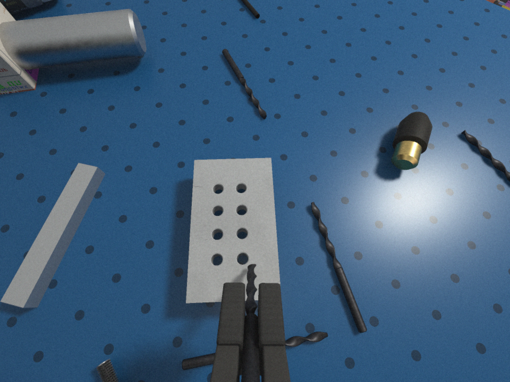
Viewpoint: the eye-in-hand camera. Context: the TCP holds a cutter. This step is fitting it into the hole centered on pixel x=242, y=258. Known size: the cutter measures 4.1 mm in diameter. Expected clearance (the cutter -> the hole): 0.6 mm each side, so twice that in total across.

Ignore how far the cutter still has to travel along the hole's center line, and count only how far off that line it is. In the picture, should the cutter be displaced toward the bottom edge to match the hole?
No

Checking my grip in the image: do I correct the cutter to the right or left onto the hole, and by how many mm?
Left, 4.4 mm

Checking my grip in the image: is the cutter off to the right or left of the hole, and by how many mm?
Right, 4.4 mm

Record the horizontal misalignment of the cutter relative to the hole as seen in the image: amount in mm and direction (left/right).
4.4 mm right

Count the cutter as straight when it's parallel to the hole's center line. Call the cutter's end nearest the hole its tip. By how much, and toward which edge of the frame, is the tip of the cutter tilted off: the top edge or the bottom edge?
31° toward the top edge
